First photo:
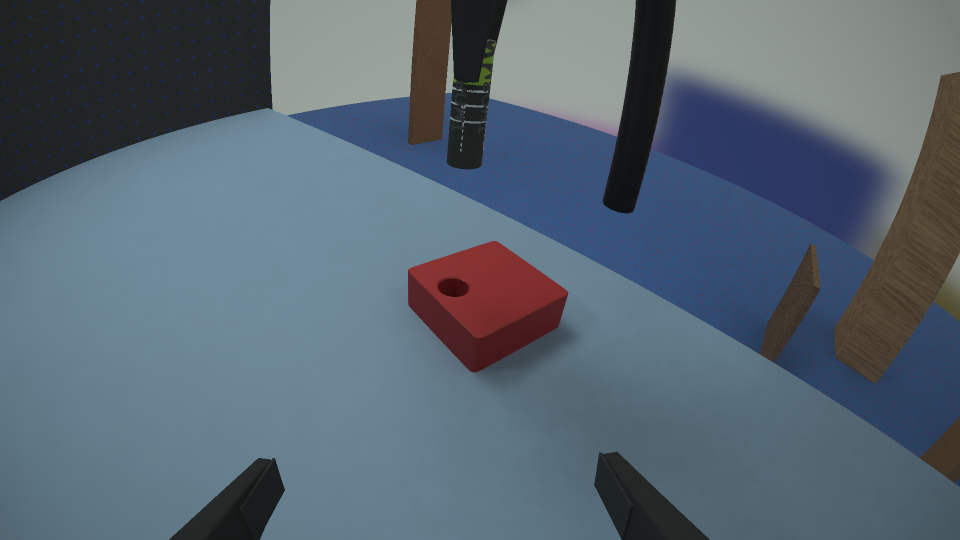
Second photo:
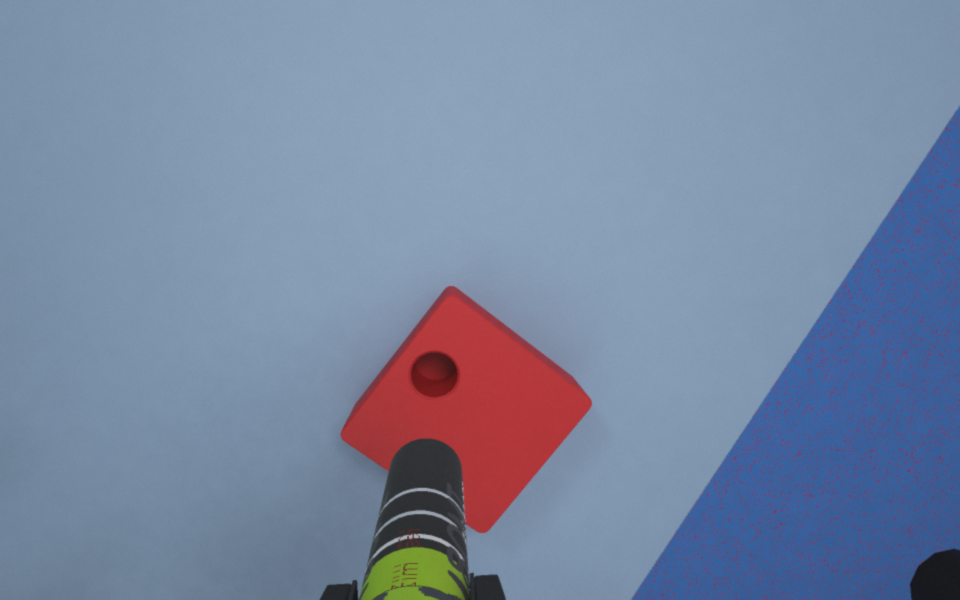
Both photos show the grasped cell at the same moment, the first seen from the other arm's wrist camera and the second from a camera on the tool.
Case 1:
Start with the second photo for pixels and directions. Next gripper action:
It's lined up and straight, so guide it straight in.
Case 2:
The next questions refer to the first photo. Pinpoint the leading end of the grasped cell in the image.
[464, 163]
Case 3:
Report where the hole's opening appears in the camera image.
[453, 286]
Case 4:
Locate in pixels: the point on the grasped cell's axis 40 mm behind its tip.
[471, 88]
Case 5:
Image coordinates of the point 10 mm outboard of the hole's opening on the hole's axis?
[454, 273]
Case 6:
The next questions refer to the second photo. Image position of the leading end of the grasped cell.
[425, 471]
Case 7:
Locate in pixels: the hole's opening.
[434, 375]
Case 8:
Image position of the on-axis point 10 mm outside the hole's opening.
[433, 383]
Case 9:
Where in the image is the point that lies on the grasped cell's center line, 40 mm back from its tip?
[416, 585]
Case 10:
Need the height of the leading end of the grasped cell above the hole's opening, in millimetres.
79.4 mm
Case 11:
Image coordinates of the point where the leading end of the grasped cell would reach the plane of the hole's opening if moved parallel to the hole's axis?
[434, 375]
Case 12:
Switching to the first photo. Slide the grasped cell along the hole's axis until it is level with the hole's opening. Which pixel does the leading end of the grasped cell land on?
[453, 286]
